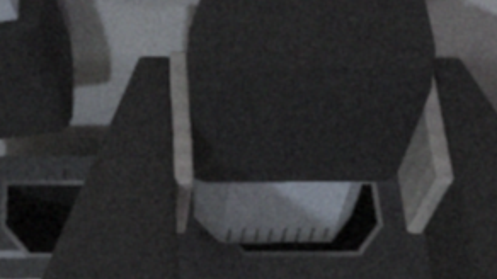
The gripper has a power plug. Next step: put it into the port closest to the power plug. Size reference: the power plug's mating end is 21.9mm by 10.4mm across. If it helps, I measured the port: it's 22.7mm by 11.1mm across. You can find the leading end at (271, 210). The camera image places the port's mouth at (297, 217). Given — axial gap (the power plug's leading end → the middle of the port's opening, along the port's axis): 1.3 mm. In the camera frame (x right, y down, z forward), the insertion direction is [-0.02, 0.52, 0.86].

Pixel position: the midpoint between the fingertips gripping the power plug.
(291, 81)

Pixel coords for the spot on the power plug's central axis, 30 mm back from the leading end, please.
(303, 77)

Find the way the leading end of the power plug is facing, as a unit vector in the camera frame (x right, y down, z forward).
[-0.01, 0.55, 0.84]

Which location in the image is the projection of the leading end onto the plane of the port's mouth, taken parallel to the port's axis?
(270, 215)

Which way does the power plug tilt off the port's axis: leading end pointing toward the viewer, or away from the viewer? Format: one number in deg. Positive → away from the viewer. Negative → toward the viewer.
-2

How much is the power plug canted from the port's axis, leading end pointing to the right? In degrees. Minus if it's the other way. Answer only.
1

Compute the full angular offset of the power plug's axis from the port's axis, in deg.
2°

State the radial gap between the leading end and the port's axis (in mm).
3.9 mm
